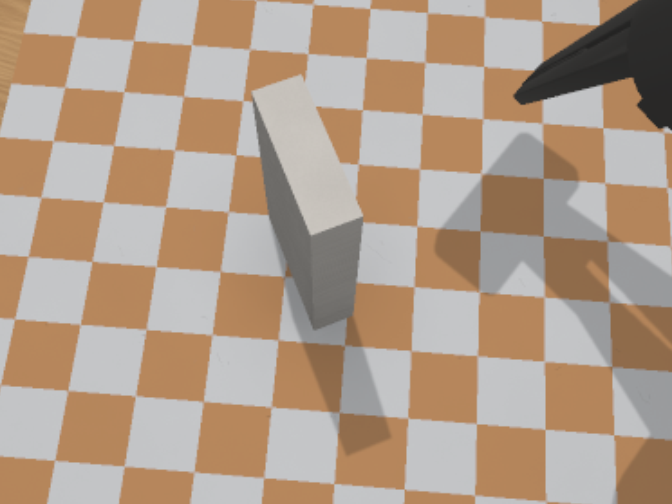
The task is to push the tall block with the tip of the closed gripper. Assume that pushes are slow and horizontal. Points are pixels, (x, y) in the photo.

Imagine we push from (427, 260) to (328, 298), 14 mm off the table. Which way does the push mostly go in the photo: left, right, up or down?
left

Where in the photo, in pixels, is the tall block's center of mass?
(308, 217)

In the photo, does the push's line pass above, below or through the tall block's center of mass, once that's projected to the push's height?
Below it

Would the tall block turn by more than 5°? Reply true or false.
true
